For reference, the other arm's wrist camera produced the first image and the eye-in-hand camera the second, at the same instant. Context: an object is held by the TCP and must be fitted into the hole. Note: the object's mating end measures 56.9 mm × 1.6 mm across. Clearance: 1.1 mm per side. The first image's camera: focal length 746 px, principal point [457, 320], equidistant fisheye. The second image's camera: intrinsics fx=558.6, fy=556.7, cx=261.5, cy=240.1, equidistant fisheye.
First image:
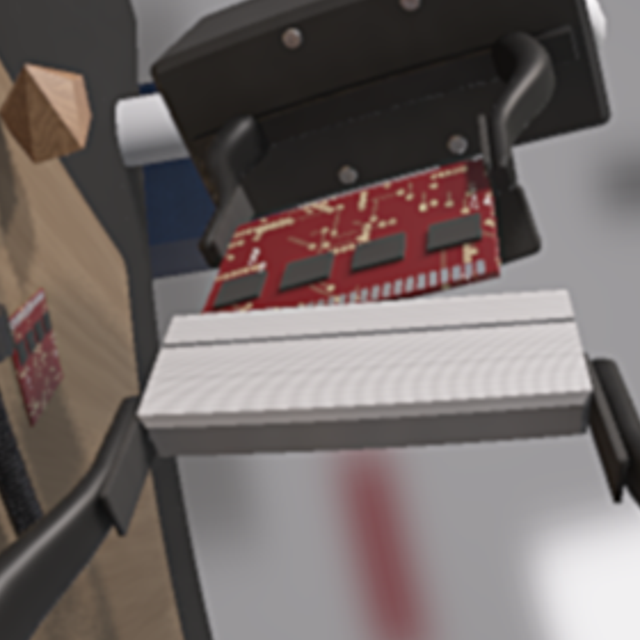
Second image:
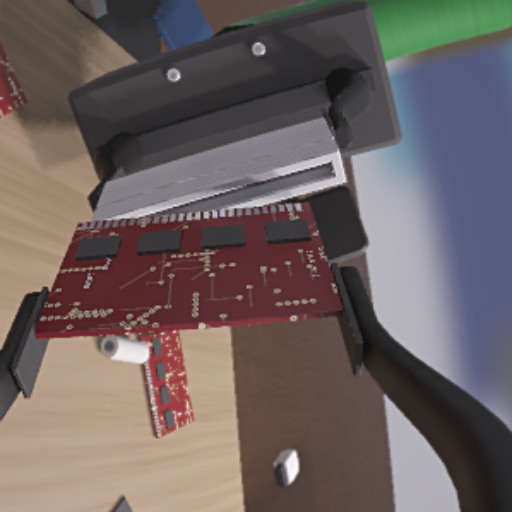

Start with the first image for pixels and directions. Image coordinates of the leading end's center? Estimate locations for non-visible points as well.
[333, 315]
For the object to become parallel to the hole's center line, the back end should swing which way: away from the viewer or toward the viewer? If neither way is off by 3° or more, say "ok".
ok
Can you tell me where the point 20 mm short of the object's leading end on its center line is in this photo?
[346, 250]
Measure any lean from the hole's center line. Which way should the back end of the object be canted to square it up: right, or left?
It should be canted left.
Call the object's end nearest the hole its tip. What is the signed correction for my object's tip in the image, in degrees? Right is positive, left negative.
1.7°
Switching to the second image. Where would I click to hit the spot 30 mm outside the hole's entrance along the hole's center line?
[213, 275]
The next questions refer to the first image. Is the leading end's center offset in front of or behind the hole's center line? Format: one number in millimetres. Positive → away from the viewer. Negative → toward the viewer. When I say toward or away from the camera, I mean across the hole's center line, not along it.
1.4
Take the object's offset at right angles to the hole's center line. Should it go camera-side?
Yes.
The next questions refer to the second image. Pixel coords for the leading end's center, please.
[192, 214]
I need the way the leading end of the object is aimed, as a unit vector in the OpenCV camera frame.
[-0.07, -0.51, 0.86]
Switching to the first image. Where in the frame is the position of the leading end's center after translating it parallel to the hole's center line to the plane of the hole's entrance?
[331, 326]
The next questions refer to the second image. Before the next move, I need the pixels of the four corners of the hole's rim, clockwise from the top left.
[103, 228], [330, 162], [333, 176], [109, 240]
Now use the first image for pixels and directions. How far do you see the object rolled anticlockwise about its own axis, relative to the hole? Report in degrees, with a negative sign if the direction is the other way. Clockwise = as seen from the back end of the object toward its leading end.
-13.0
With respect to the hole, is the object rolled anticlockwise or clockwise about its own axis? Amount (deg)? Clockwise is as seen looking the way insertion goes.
13.0° clockwise
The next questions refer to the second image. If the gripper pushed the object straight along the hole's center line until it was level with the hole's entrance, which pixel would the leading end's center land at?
[192, 208]
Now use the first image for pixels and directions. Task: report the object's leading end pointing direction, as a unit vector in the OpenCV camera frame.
[0.01, 0.61, -0.79]
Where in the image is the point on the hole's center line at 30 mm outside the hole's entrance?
[376, 225]
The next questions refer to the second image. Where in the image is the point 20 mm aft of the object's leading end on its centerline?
[188, 259]
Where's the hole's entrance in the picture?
[215, 202]
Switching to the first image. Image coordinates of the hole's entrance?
[367, 323]
